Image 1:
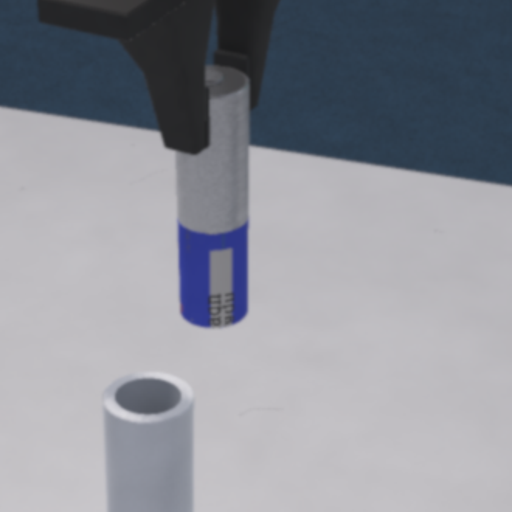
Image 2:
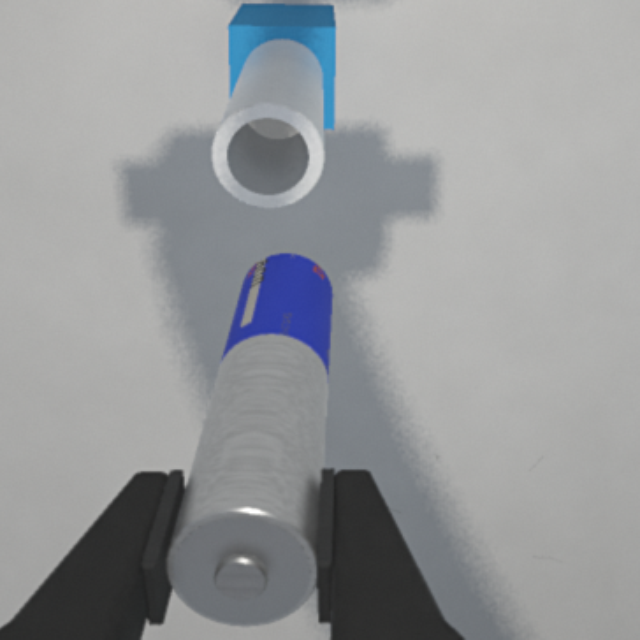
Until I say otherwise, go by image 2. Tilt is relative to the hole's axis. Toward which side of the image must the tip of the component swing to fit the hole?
Left
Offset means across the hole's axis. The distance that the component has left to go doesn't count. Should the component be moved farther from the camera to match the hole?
No
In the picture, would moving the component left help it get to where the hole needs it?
Yes
